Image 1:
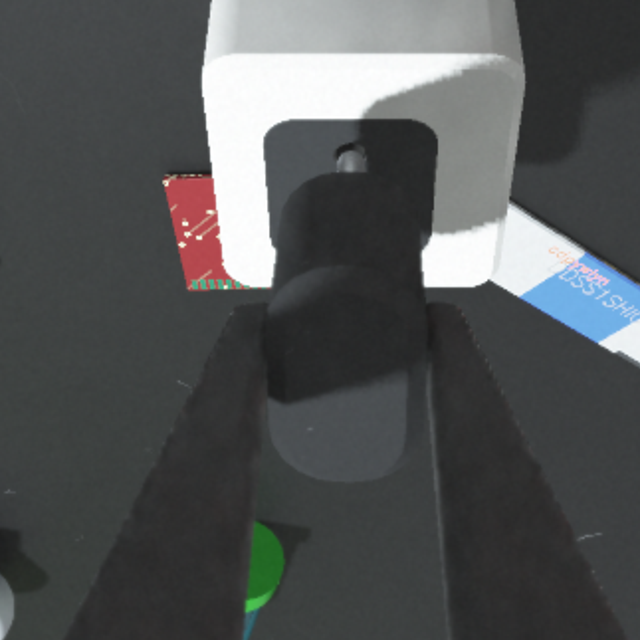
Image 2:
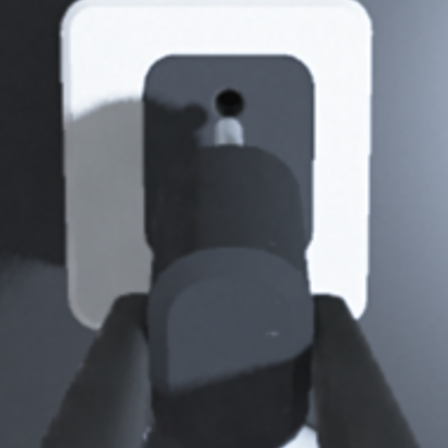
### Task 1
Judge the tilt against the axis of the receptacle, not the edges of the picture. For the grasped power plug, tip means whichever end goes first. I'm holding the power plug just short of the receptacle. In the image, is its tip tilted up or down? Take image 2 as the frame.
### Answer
Up

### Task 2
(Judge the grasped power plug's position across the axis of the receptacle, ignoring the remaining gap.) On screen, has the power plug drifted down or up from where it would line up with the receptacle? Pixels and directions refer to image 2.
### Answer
Down
